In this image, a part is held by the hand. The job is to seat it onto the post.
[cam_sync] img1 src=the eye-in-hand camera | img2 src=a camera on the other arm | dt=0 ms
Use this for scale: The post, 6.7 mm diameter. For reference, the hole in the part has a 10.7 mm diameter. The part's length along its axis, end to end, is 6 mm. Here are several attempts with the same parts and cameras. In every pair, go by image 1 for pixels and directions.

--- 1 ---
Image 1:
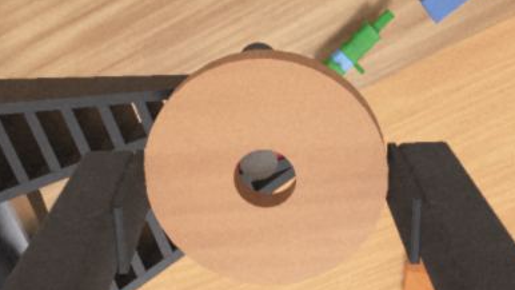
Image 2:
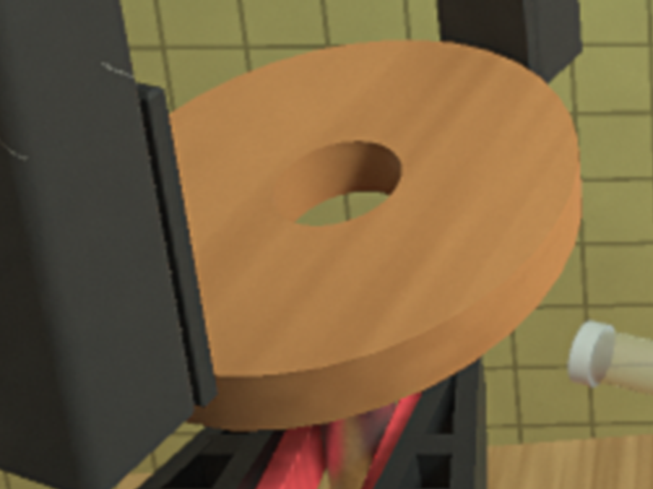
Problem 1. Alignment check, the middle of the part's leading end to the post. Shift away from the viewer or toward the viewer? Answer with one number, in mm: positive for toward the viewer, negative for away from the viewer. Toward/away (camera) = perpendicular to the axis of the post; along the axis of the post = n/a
-0.1
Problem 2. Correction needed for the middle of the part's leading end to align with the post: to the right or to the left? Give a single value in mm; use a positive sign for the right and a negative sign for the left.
-1.6
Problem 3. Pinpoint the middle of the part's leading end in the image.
[267, 165]
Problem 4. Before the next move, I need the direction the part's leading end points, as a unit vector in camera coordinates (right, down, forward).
[0.08, -0.43, 0.90]

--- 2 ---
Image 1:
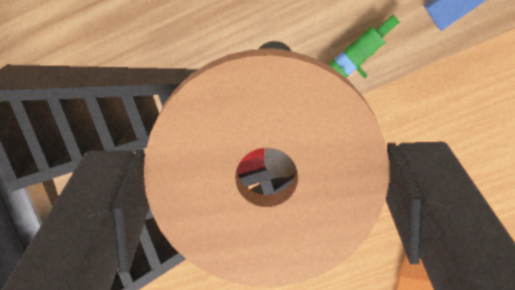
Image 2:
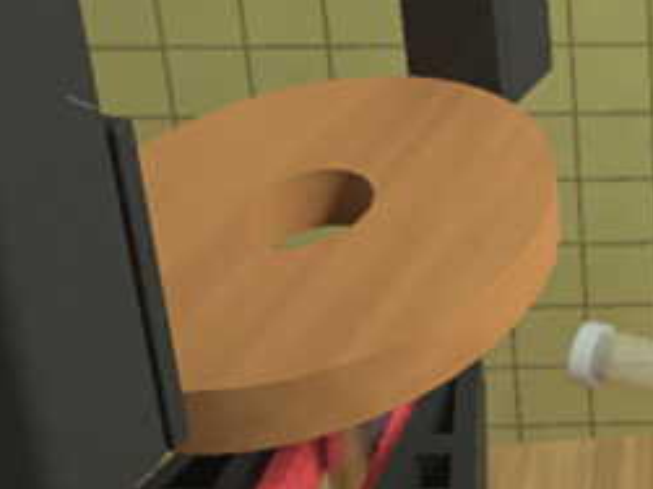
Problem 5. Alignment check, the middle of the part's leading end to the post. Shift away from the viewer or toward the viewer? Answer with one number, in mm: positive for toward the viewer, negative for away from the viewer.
0.2
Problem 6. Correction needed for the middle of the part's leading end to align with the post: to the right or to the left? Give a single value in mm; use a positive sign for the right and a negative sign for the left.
2.9
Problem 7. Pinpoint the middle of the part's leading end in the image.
[266, 166]
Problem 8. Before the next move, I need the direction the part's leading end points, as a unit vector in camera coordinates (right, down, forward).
[-0.01, -0.38, 0.92]

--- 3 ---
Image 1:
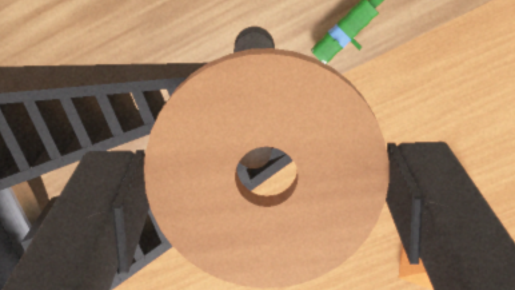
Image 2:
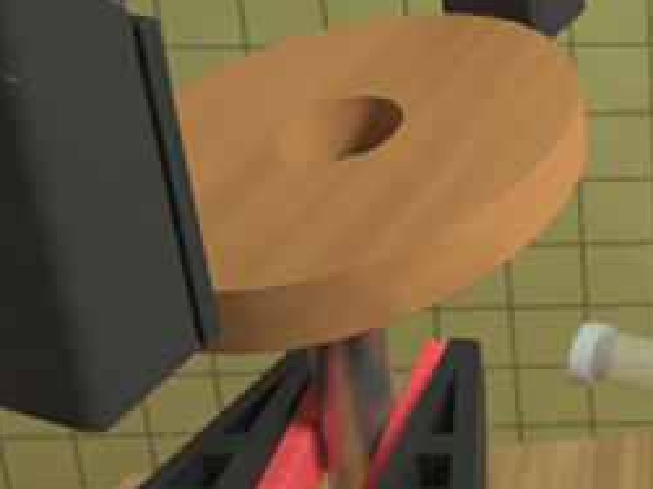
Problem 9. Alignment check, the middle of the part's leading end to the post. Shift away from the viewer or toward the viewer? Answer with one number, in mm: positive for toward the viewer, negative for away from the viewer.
0.4
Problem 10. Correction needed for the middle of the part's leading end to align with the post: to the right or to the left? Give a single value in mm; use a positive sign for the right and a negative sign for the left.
-2.4
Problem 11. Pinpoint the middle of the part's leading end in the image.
[266, 166]
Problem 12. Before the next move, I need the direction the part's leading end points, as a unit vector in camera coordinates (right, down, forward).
[0.01, -0.35, 0.94]

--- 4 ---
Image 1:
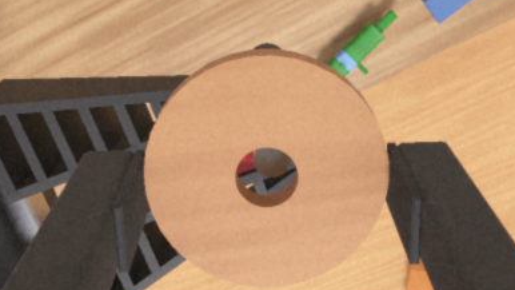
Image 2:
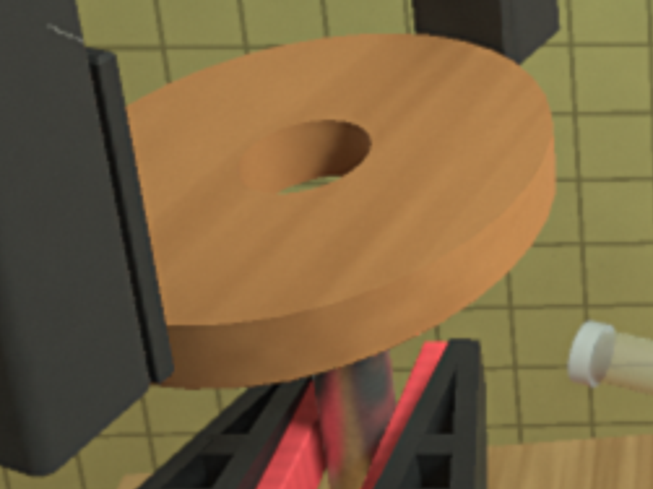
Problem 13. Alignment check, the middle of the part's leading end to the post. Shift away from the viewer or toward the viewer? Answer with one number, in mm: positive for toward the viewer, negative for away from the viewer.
-1.0
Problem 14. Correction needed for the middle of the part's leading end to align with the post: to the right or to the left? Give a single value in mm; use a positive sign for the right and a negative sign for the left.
1.0
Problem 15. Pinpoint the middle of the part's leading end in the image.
[266, 166]
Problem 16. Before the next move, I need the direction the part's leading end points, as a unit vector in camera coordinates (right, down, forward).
[-0.01, -0.38, 0.92]

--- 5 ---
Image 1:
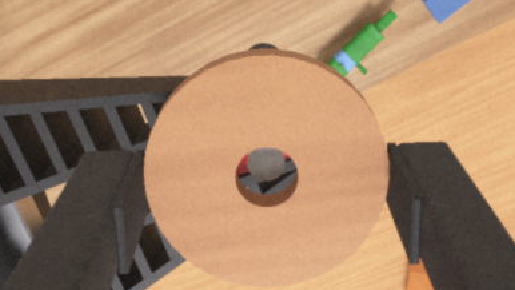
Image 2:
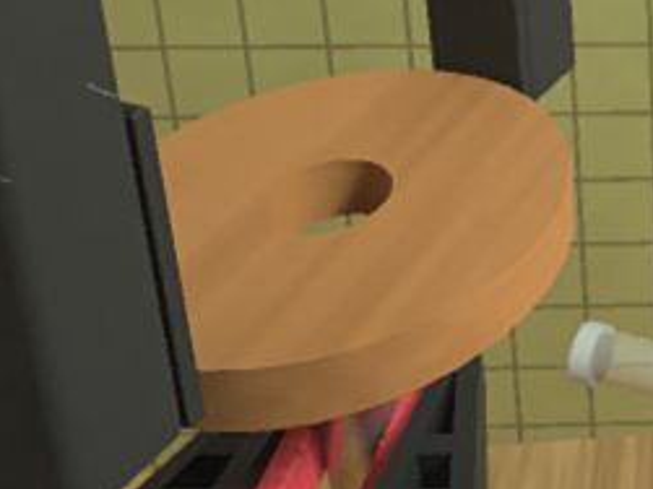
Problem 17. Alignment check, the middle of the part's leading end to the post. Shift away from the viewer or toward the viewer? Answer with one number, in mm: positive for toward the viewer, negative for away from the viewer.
0.0
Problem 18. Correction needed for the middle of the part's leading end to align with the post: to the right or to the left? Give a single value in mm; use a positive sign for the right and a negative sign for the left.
0.0
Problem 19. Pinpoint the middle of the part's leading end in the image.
[266, 166]
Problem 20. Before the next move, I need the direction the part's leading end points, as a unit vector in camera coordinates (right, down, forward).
[-0.02, -0.38, 0.92]

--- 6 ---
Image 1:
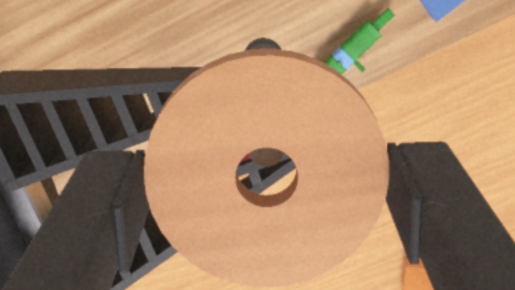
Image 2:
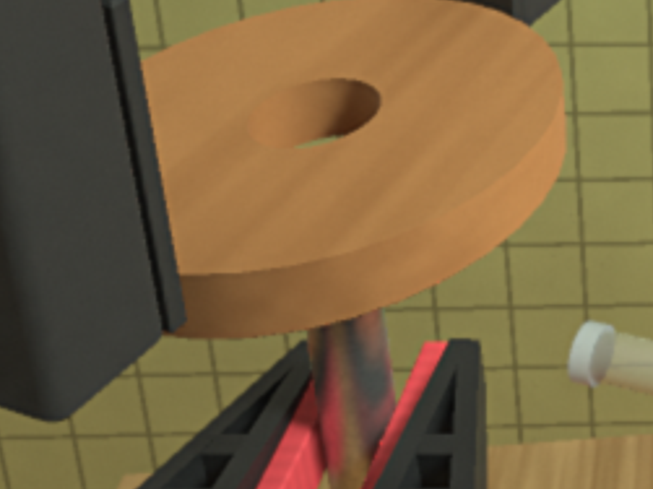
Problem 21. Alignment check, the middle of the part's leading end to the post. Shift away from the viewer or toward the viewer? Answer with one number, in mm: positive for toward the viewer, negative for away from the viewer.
-0.2
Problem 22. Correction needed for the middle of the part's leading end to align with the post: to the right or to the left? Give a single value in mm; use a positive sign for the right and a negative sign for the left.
0.0
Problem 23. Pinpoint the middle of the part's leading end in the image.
[266, 166]
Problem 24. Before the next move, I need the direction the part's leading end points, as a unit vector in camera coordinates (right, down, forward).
[-0.02, -0.38, 0.92]
